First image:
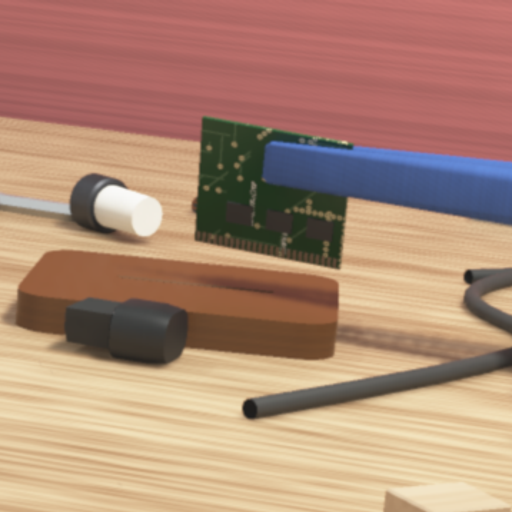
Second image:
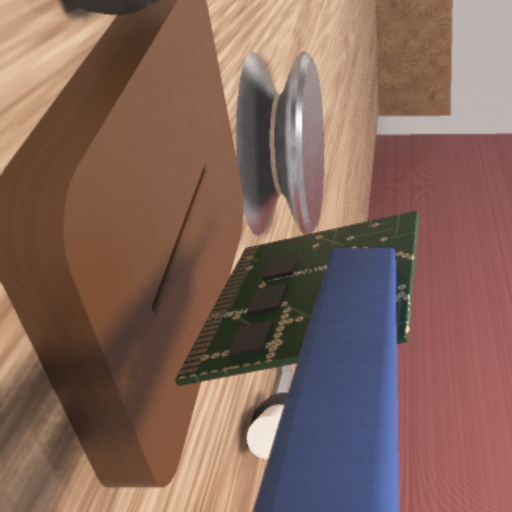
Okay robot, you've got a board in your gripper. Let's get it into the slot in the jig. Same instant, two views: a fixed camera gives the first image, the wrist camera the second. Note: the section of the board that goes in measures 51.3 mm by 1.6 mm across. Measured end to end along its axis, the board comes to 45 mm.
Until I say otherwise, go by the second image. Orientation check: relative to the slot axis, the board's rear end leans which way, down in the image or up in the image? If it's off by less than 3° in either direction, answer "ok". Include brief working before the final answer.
Leading end at (215, 307)
30 mm back along its center line: (346, 280)
If it were straight, that would be at (353, 305)
The difference has a component of 26.6 px up in the image
At about 4.67 px/mm, that's 26.6 / 4.67 = 5.7 mm
Its rear end leans asin(5.7 / 30) = 11° that way, so its leading end points down in the image
Answer: Up
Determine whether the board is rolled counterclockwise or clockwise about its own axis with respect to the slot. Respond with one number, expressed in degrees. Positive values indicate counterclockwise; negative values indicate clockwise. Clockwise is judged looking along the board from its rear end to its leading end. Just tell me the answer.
-14
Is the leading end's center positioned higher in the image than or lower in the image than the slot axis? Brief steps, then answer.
Leading end at (215, 307), slot at (183, 230)
Gap along the axis ≈ 12.1 mm
Pushed straight in, it lands at (160, 307)
Its miss has a component of 76.7 px down in the image
Scale that way ≈ 4.38 px/mm
Offset = 76.7 / 4.38 = 17.5 mm
Answer: Lower
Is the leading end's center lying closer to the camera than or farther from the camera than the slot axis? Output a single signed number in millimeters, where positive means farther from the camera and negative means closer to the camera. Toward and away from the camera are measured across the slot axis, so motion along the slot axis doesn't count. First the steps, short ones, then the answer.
The second image: leading end at (215, 307), slot at (183, 230)
The first image: leading end at (267, 254), slot at (195, 284)
Let g be the gap along the axis, d the offset away from the second image's camera, and s the offset downward in the second image
s ≈ 17.5 mm
In the second image it looks 6.8 mm out along the axis: 0.95 g + 0.3 d - 0.01 s = 6.8
In the first image it looks 23.1 mm across the axis (right is positive): -0.69 d + 0.73 s = 23.1
Solving: g = 12.1 mm, d = -15.0 mm
Answer: -15.0
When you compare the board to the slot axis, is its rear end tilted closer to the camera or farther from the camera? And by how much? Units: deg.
10° closer
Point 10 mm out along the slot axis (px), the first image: (198, 255)
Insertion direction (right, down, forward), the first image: [-0.09, 0.96, 0.26]
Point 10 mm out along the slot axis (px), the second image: (224, 230)
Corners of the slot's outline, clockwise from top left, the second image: (205, 164), (207, 171), (155, 314), (152, 306)
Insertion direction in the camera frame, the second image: [-1.00, 0.01, -0.01]
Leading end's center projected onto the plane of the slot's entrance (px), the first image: (263, 290)
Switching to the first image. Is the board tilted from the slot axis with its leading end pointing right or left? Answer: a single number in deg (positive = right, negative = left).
1
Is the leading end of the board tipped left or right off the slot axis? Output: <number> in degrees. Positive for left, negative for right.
-1
